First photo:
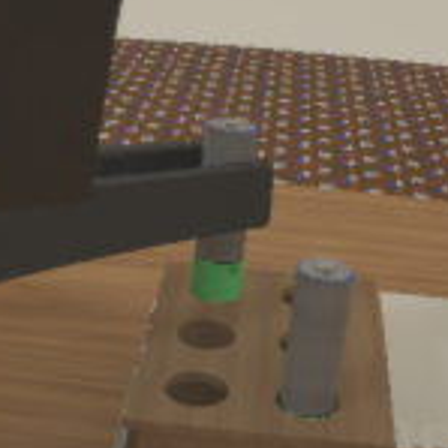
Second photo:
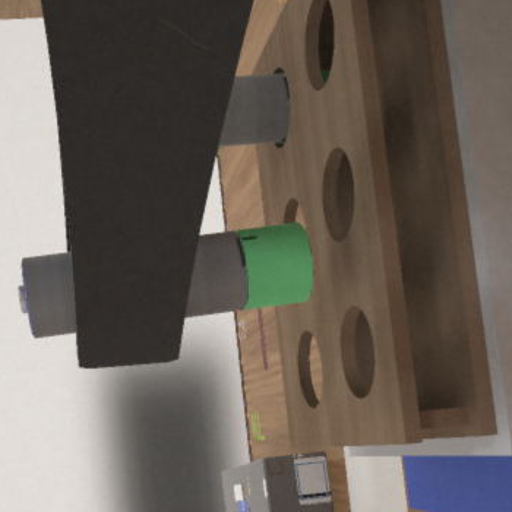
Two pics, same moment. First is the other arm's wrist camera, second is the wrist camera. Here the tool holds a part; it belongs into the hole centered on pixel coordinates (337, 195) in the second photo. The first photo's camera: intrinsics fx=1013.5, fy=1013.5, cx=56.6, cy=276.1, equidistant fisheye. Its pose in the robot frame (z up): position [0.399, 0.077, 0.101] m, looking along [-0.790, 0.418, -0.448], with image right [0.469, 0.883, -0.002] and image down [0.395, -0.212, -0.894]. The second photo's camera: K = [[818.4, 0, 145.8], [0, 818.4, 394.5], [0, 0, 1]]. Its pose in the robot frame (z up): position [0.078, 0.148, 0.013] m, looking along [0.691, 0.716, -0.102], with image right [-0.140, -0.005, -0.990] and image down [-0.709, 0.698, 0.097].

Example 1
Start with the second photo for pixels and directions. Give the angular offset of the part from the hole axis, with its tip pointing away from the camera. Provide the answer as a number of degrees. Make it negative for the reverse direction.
-0.9

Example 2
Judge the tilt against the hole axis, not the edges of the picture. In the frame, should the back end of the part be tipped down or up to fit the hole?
up
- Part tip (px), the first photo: [214, 292]
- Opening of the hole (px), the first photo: [206, 334]
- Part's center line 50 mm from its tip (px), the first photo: [231, 124]
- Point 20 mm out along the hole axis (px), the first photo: [211, 270]
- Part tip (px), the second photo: [302, 262]
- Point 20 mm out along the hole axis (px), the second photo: [229, 203]
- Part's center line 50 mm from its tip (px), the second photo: [27, 298]
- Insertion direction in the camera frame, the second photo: [0.99, -0.10, 0.10]
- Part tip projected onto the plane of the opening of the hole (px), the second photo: [343, 258]
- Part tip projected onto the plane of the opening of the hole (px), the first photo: [212, 315]

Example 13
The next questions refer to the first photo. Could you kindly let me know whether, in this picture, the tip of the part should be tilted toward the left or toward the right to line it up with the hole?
The tip should be tilted toward the right.
